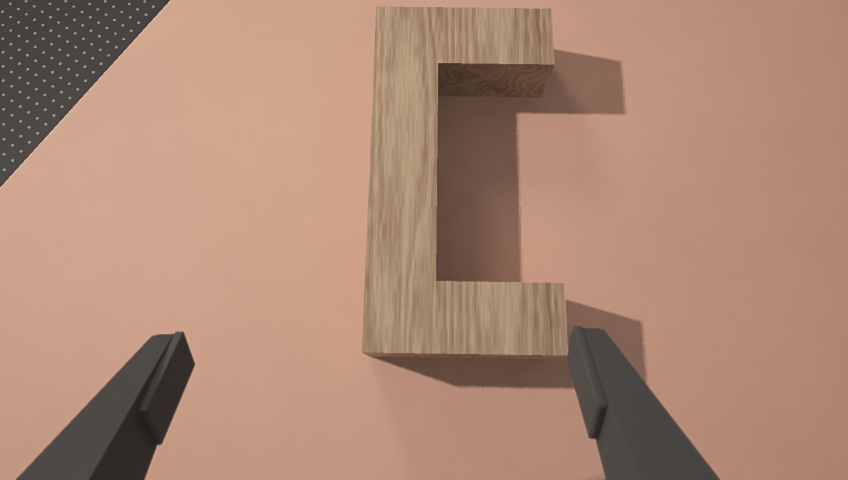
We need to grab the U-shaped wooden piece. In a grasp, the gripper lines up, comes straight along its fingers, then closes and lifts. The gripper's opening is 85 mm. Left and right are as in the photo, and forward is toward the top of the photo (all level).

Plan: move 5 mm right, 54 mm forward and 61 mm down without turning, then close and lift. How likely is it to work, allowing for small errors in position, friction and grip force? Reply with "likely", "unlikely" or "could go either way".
could go either way
